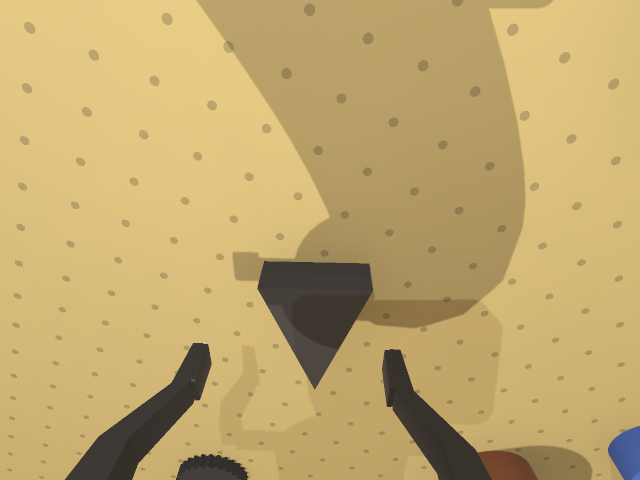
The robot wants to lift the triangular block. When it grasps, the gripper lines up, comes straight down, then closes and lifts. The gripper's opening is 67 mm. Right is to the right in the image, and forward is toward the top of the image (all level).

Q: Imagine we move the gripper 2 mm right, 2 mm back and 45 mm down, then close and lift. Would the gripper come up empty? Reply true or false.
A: false

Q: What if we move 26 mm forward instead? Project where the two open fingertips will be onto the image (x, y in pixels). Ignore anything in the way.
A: (200, 301) and (389, 306)

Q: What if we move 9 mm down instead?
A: (216, 336) and (380, 341)

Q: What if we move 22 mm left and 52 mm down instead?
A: (194, 273) and (328, 277)

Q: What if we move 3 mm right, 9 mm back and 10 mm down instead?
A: (226, 350) and (384, 355)

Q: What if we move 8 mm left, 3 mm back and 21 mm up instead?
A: (174, 404) and (366, 410)

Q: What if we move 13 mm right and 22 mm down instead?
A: (251, 316) and (406, 321)
